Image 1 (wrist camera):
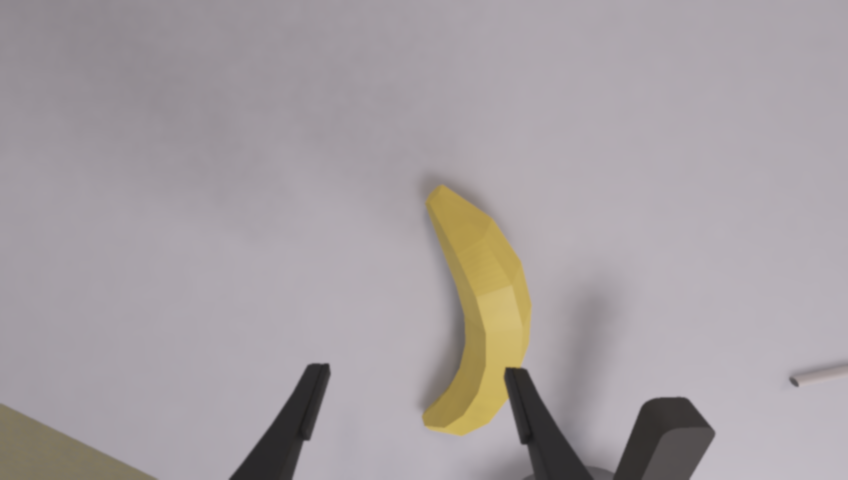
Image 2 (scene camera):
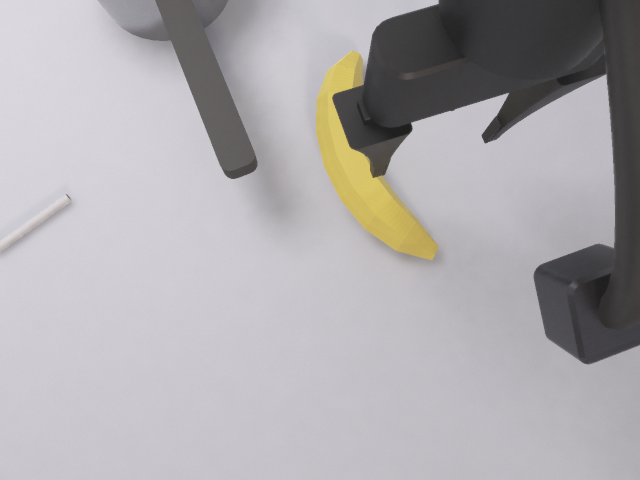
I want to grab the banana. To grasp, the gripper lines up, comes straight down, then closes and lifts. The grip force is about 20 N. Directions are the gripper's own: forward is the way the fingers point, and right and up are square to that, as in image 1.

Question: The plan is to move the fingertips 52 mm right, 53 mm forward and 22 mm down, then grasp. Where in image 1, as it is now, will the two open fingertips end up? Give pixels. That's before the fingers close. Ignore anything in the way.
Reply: [454, 319] and [570, 321]

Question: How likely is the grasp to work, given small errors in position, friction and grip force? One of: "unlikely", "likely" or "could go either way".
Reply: likely
